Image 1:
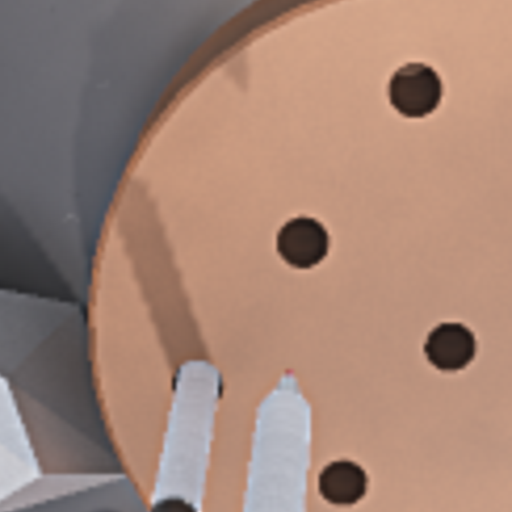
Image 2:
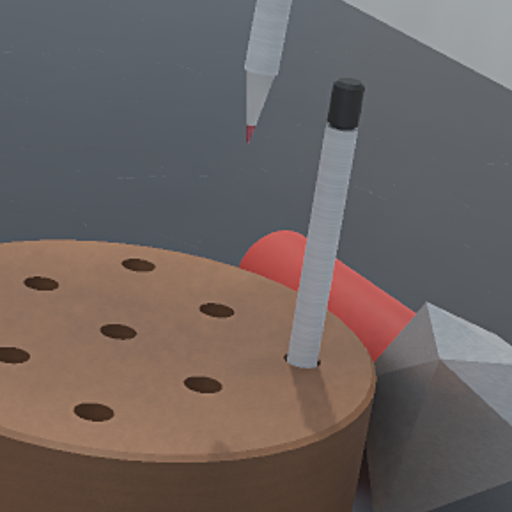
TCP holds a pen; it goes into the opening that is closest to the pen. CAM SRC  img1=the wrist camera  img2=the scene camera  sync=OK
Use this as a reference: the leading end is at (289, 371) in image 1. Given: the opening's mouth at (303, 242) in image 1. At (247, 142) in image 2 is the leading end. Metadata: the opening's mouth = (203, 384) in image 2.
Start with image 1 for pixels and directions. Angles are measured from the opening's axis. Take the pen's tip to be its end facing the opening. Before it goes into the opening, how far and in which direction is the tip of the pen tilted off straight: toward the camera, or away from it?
3.3° toward the camera

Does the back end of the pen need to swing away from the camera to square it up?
No

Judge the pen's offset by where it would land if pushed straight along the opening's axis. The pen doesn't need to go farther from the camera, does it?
No, it doesn't.

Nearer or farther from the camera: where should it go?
nearer

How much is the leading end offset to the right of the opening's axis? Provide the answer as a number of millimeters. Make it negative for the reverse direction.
-1

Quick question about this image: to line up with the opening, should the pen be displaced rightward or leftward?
It should be displaced rightward.

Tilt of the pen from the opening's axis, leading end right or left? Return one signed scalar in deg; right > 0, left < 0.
1.5

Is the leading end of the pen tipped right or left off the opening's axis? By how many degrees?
1.5 deg right
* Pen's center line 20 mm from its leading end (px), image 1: (283, 426)
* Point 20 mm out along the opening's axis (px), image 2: (214, 305)
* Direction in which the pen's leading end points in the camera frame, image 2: [-0.17, 0.92, 0.36]
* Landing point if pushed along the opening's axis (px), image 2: (212, 380)
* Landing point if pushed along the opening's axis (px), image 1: (295, 260)
